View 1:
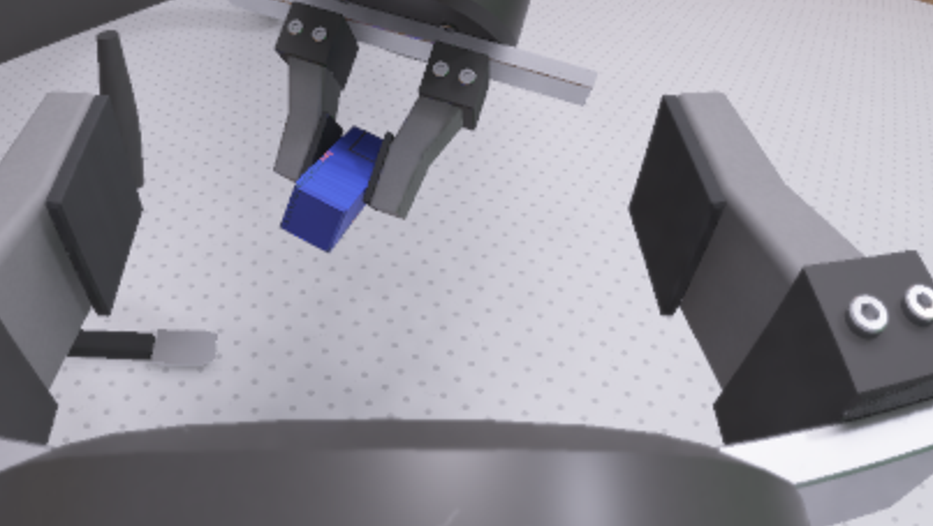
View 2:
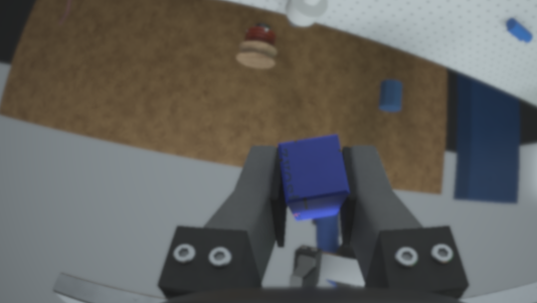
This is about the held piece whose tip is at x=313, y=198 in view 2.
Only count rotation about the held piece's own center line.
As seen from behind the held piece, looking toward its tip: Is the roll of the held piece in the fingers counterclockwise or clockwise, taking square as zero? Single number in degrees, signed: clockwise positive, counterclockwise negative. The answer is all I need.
-9

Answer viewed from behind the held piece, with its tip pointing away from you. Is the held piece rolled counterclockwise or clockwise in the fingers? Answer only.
Counterclockwise
